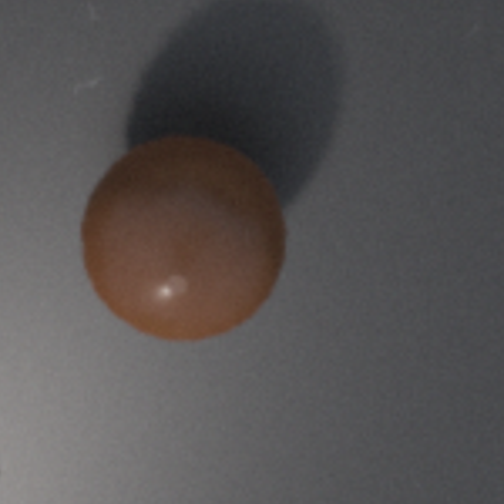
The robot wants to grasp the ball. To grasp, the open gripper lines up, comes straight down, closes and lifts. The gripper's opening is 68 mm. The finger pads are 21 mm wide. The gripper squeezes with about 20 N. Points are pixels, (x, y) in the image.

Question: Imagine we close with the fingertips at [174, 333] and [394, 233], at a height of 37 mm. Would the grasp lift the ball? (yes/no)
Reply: no
